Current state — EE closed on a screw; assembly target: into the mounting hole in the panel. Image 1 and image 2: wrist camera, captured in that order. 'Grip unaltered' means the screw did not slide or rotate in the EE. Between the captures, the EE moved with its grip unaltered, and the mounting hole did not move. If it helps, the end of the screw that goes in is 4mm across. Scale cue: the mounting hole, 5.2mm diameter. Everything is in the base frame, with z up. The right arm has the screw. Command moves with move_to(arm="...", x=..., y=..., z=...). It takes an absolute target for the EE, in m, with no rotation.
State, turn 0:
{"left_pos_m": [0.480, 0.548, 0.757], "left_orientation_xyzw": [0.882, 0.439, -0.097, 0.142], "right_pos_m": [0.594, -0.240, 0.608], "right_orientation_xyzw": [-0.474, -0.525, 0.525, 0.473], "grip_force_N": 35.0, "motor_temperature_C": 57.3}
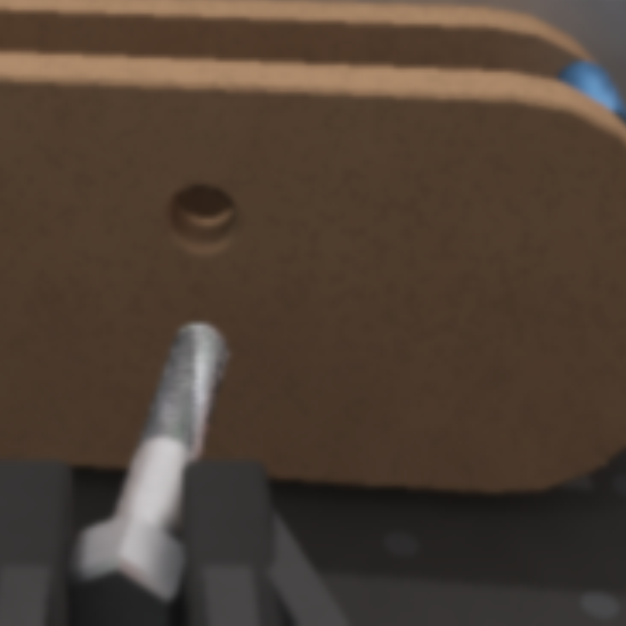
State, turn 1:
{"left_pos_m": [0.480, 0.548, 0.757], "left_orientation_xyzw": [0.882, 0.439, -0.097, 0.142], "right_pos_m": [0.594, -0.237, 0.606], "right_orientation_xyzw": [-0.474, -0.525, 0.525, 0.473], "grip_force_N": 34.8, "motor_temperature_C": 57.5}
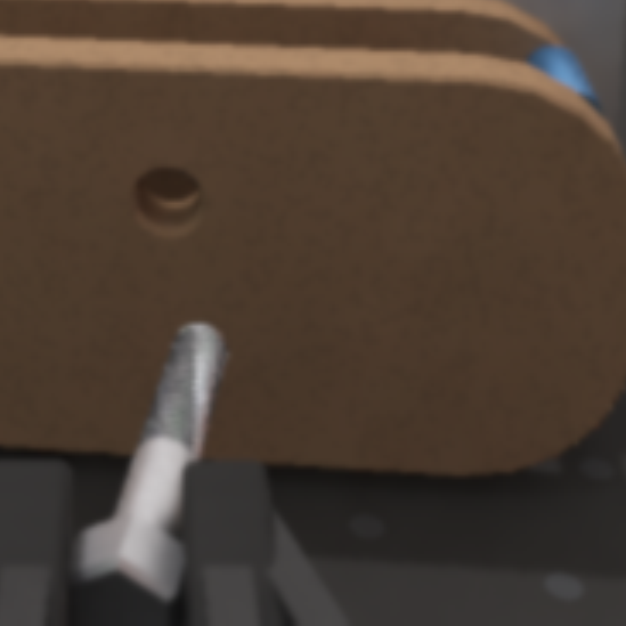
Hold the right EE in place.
move_to(arm="right", x=0.594, y=-0.237, z=0.606)

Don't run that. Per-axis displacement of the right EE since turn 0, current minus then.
[0.000, 0.003, -0.002]

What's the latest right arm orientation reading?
[-0.474, -0.525, 0.525, 0.473]
